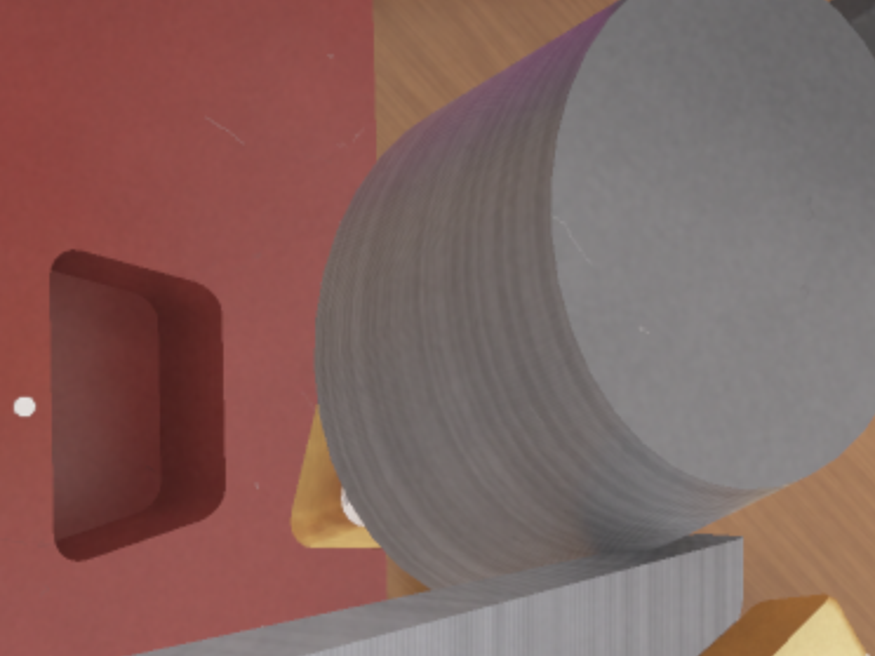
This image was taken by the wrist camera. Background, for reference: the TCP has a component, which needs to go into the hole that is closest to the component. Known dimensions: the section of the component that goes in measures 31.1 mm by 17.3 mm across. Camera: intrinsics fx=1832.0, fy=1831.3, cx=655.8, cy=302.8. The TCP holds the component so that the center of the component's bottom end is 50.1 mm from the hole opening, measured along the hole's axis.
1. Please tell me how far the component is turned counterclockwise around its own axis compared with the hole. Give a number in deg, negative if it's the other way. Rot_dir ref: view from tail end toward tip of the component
-19
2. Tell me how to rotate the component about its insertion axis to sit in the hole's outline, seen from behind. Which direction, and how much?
Counterclockwise, 19 degrees
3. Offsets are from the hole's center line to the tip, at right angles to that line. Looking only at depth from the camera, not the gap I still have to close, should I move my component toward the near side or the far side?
Toward the near side.
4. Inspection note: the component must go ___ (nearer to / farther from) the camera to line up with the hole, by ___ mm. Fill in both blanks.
Nearer to, 6.6 mm
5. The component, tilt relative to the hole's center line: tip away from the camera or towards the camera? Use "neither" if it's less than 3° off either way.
Away
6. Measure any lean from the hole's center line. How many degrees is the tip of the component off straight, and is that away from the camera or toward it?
4°, away from the camera
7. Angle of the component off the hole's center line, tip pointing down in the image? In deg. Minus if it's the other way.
12
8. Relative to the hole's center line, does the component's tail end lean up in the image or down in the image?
Up
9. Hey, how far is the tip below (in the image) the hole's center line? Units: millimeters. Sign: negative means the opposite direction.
-0.1
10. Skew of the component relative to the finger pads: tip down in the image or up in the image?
Down
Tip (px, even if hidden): (415, 394)
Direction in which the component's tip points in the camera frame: [-0.50, 0.25, 0.83]
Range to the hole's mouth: 20.3 cm
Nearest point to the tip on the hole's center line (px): (345, 398)
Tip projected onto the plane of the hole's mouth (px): (199, 400)
